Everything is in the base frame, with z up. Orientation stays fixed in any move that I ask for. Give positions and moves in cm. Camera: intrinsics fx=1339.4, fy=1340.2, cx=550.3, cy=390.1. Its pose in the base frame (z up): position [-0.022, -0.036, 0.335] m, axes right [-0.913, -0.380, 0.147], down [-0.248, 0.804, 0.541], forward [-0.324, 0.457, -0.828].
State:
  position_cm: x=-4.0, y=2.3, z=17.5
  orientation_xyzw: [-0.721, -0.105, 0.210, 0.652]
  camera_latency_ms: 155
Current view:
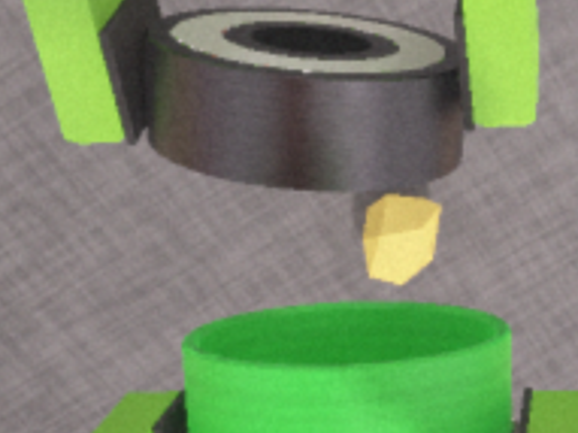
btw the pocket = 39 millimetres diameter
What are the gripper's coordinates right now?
x=-4.0, y=2.3, z=17.5
